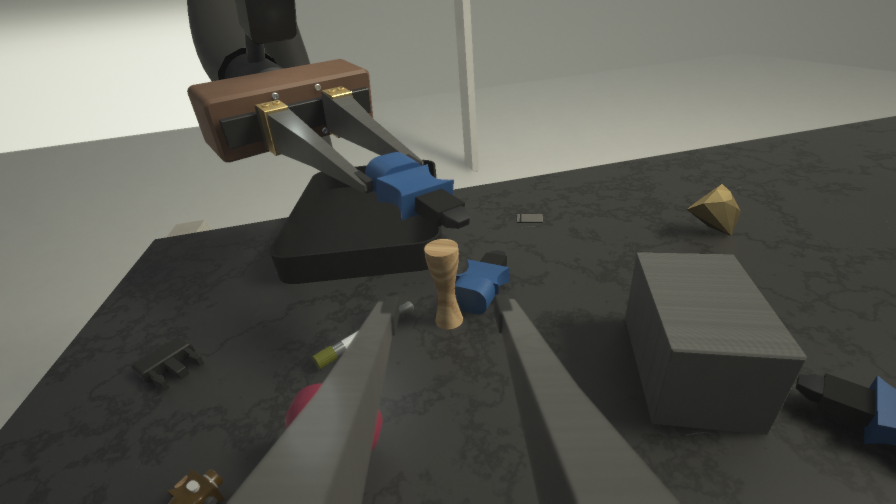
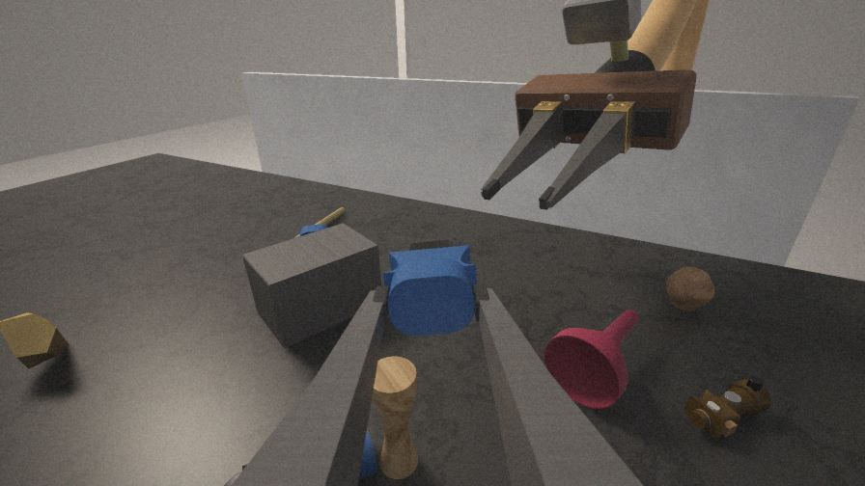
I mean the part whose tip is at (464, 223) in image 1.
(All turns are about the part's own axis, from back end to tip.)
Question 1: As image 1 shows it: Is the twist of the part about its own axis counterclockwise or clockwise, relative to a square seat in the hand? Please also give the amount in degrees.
4 degrees clockwise

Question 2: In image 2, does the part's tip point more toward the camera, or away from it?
Away

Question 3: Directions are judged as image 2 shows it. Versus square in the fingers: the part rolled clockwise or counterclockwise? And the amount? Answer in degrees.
4 degrees counterclockwise

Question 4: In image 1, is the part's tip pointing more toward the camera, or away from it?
Toward
